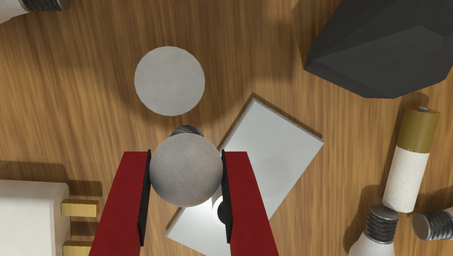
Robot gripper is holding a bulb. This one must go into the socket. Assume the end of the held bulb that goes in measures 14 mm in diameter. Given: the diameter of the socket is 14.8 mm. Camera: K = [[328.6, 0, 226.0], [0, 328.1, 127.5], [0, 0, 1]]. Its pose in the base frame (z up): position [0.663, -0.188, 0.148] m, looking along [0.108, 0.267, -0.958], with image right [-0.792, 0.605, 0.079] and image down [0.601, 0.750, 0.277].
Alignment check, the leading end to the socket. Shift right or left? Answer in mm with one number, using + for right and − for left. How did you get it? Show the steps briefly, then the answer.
Leading end at (186, 140), socket at (234, 211)
Gap along the axis ≈ 1.6 mm
Pushed straight in, it lands at (187, 139)
Its miss has a component of 40.9 px left
Scale that way ≈ 2.41 px/mm
Offset = 40.9 / 2.41 = 17.0 mm
Answer: 17.0
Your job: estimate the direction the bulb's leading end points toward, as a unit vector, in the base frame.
[0.02, -0.02, -1.00]
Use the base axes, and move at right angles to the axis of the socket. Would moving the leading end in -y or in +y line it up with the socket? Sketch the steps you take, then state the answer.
Move right ≈ 17.0 mm, along [-0.83, 0.55, 0.00]
Move away from the camera ≈ 34.5 mm, along [0.55, 0.83, 0.00]
y: 17.0 × 0.55 + 34.5 × 0.83 = 38.0 mm
Answer: +y
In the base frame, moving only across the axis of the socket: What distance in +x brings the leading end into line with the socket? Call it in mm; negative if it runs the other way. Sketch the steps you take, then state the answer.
Move right ≈ 17.0 mm, along [-0.83, 0.55, 0.00]
Move away from the camera ≈ 34.5 mm, along [0.55, 0.83, 0.00]
x: 17.0 × -0.83 + 34.5 × 0.55 = 4.9 mm
Answer: 4.9
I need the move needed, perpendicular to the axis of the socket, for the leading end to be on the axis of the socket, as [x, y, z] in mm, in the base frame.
[5.0, 38.2, 0.0]
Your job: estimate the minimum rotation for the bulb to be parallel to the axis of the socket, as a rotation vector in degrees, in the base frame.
[1, 1, 0]
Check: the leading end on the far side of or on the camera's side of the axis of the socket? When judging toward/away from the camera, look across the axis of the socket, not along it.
Camera's side
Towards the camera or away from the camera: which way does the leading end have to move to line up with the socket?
Away
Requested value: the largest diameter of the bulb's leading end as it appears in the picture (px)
34 px
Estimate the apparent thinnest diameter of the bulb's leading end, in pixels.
32 px
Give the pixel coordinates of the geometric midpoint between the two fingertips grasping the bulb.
(186, 160)
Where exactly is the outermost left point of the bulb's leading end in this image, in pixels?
(169, 142)
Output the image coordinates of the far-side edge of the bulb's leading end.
(188, 156)
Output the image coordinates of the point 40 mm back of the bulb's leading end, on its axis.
(186, 185)
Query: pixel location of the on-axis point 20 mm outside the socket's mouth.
(239, 239)
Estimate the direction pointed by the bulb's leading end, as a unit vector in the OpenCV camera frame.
[-0.11, -0.28, 0.95]
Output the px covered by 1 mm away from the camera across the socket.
2.1
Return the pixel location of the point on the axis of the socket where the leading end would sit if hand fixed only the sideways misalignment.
(234, 213)
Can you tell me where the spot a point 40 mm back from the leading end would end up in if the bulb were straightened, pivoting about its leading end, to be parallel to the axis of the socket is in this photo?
(181, 185)
